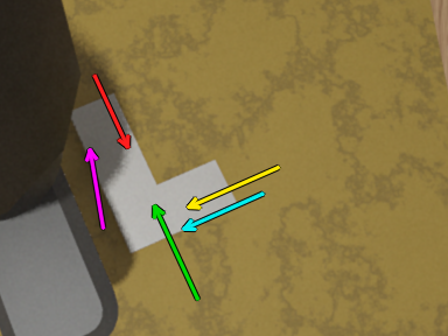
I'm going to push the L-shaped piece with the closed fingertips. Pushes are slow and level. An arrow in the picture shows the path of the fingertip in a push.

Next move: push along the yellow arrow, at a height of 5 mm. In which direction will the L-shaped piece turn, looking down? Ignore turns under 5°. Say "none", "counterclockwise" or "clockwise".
clockwise
